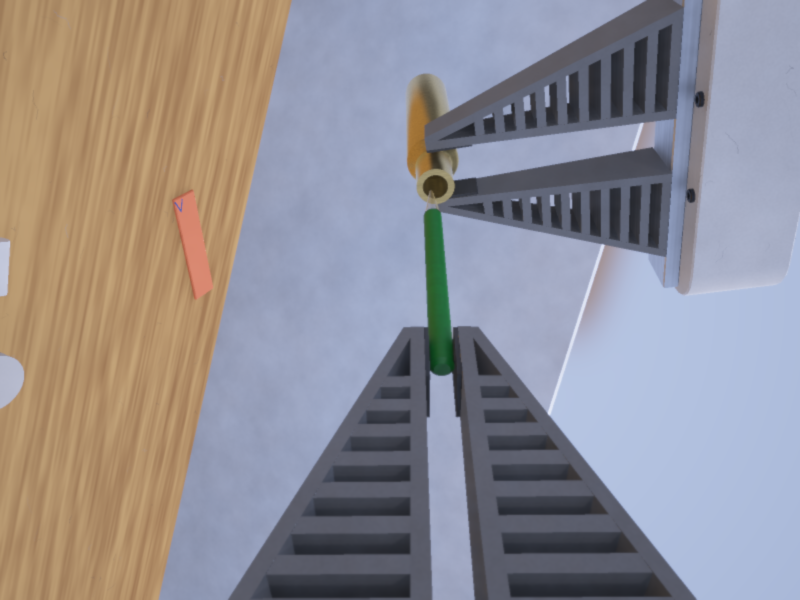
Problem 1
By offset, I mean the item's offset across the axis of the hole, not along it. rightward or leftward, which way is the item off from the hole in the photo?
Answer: leftward
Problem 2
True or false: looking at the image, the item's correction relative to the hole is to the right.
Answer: True
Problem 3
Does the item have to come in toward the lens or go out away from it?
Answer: out
